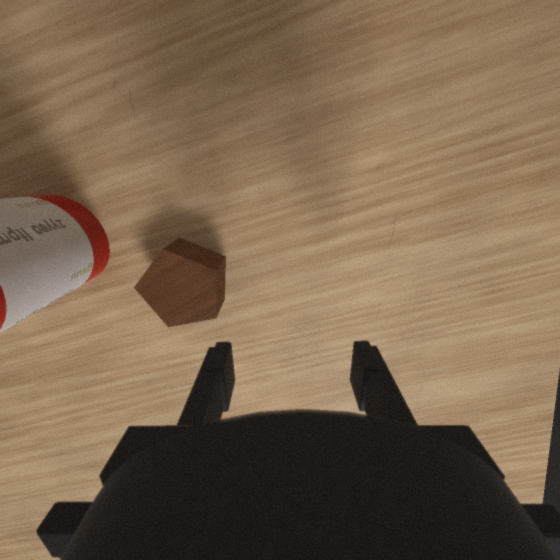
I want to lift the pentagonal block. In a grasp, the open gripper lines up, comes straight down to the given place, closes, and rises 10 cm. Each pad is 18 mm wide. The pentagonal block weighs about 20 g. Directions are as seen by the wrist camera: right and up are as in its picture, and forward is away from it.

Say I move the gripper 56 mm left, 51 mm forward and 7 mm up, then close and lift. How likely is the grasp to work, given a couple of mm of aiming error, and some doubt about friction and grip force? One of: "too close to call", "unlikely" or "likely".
too close to call

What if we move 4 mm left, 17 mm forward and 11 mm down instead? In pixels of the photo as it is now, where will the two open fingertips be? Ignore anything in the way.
[231, 373] and [332, 373]

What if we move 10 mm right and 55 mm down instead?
[258, 492] and [376, 492]

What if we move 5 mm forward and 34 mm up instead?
[235, 280] and [348, 279]

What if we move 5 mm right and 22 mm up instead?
[245, 308] and [363, 307]

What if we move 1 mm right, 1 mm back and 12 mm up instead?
[236, 332] and [354, 331]

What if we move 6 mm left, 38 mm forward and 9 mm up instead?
[233, 324] and [321, 323]

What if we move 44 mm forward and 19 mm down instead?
[246, 372] and [331, 371]
